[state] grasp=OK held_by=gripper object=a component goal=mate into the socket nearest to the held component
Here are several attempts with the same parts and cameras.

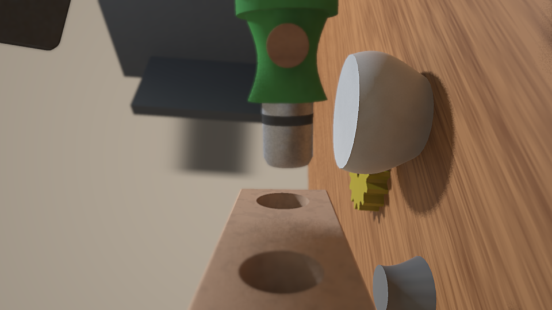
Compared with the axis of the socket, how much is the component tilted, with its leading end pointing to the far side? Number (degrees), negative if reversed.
3
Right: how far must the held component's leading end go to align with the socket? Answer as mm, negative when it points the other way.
-1.5

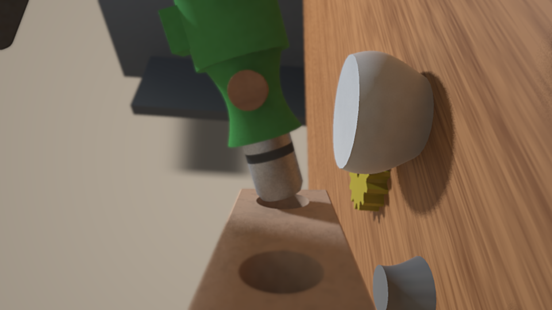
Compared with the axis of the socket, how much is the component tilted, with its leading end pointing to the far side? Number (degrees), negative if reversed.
1
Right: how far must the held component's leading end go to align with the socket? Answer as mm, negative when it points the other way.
0.3

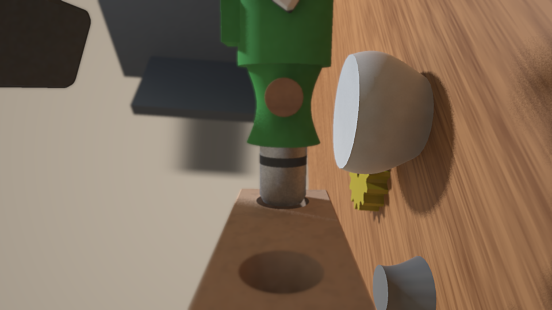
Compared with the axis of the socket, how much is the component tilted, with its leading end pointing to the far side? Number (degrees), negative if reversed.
0
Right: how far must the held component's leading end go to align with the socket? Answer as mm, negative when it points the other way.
0.0

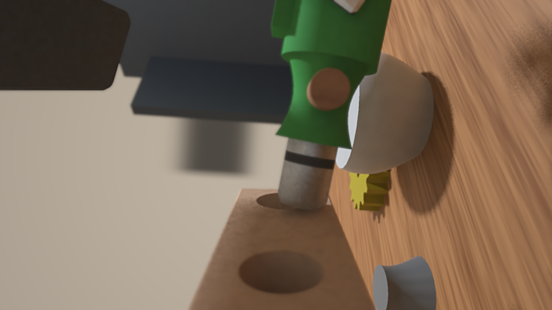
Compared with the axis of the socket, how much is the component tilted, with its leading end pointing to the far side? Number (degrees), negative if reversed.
-7
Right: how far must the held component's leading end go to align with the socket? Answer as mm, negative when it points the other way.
-5.3

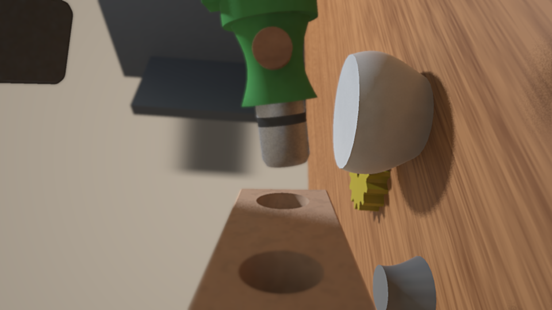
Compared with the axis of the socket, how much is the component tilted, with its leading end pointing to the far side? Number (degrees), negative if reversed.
0
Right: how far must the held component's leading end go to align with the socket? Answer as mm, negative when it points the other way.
-1.1

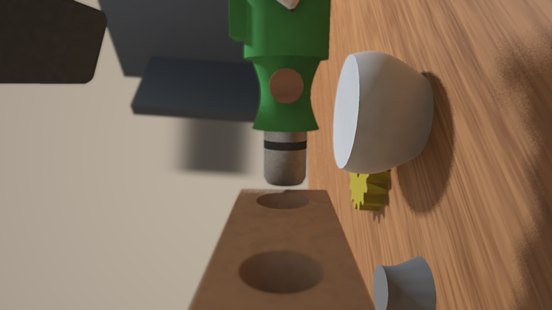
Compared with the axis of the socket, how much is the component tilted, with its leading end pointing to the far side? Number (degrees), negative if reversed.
0
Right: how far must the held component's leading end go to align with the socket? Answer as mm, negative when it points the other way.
-0.6
